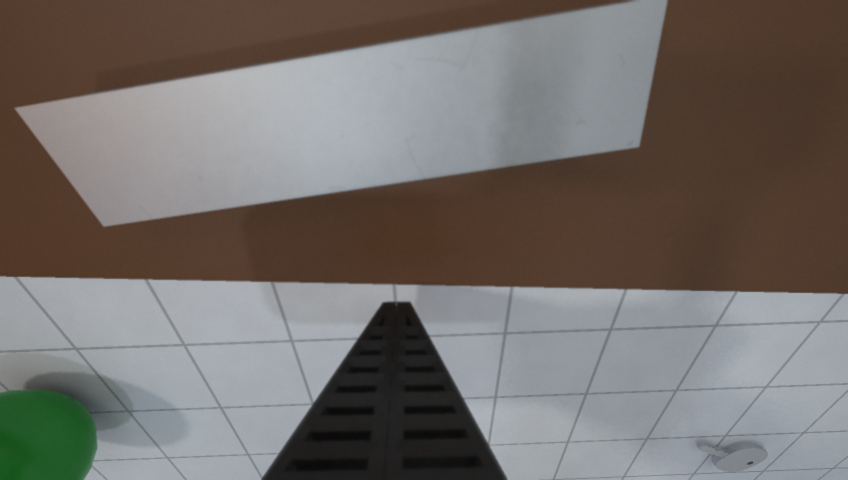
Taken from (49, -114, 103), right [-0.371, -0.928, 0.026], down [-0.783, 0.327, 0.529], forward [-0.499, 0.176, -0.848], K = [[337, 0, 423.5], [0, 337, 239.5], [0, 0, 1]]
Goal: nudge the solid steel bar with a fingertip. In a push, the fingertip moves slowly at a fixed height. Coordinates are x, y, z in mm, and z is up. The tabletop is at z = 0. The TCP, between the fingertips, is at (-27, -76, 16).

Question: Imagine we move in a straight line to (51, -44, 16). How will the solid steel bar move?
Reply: It slides, and turns clockwise by about 15° (seen from above).

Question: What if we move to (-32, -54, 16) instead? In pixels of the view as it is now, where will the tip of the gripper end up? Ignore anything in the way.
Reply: (347, 339)

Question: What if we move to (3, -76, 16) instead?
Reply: (357, 246)
